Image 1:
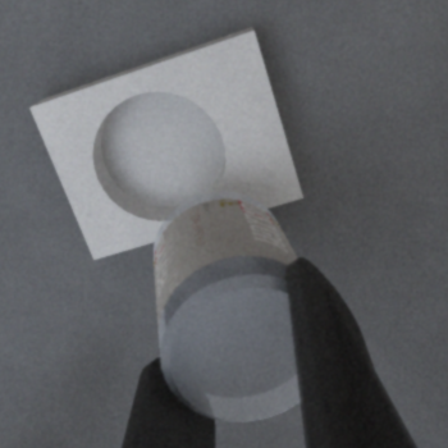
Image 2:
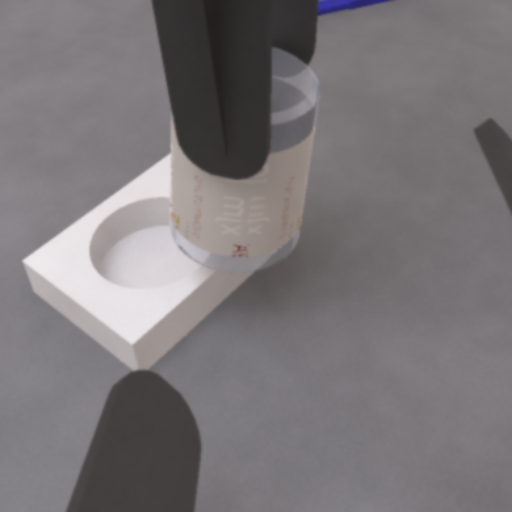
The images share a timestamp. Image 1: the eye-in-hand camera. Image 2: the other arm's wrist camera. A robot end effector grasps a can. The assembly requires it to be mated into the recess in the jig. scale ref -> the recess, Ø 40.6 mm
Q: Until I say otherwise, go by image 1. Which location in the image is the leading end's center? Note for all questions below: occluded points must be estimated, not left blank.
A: [218, 250]
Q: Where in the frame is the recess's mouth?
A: [158, 158]
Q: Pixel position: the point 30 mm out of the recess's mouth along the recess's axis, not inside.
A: [147, 188]
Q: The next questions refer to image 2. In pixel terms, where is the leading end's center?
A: [234, 229]
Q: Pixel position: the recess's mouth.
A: [152, 240]
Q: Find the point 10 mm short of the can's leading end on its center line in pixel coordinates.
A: [236, 204]
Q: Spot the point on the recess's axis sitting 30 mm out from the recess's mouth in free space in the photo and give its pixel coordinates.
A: [137, 169]
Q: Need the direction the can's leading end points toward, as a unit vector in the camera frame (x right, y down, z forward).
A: [-0.07, 0.80, 0.60]
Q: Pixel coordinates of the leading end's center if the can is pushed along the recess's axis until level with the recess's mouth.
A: [238, 261]
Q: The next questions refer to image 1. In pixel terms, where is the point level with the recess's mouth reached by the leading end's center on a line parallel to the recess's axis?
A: [218, 232]
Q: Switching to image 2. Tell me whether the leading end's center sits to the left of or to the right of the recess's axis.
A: right
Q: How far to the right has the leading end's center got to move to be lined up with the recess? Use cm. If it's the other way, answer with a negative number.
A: -2.6
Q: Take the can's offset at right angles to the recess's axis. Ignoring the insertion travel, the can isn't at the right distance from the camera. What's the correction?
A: Move it farther from the camera.
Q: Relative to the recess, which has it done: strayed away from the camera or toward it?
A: toward
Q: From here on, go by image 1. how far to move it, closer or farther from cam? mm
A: closer, 20 mm
